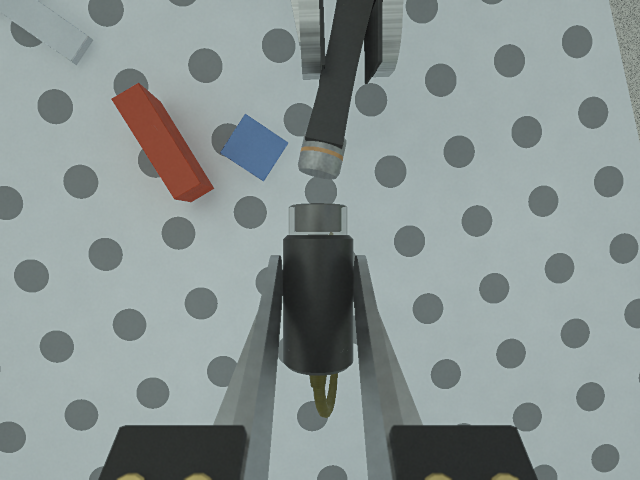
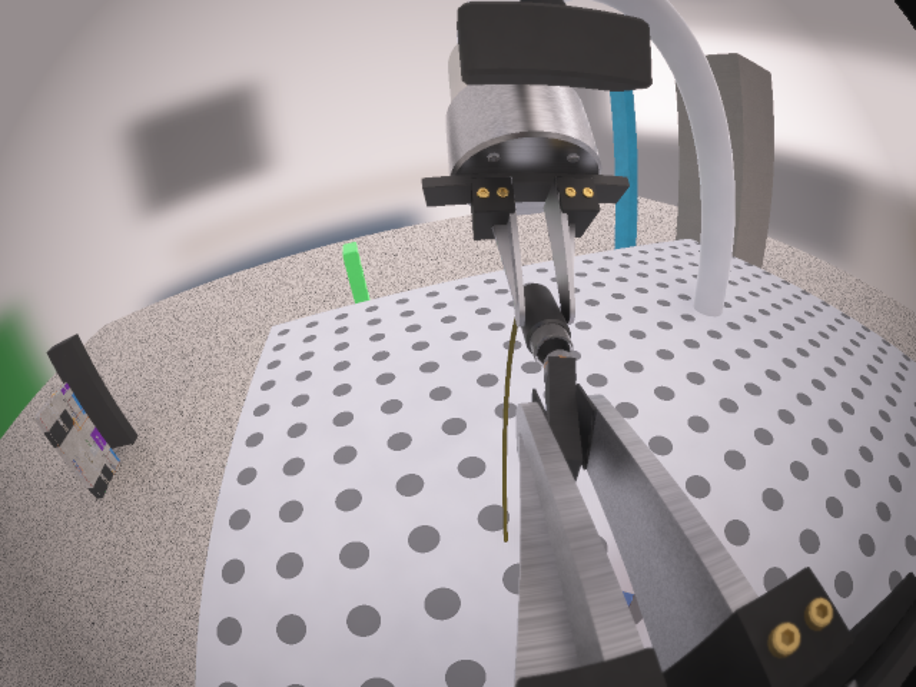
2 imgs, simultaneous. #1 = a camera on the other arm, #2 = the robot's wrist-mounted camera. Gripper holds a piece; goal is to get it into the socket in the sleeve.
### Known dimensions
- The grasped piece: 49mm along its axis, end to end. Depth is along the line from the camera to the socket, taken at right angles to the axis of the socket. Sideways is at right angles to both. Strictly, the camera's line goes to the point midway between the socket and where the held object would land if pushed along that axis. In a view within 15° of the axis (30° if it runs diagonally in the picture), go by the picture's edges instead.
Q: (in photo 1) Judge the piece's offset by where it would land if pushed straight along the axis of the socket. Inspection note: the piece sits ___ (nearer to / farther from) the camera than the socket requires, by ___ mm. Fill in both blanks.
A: Nearer to, 2 mm
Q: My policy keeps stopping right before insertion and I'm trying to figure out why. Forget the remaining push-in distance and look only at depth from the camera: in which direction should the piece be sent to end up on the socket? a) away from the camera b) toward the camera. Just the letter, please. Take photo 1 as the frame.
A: a
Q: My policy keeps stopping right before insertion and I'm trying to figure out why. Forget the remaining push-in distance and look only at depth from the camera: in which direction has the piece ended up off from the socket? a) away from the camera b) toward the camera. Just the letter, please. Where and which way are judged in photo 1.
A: b
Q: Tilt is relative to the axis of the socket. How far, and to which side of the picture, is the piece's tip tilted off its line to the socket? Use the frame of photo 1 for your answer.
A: 12° to the left
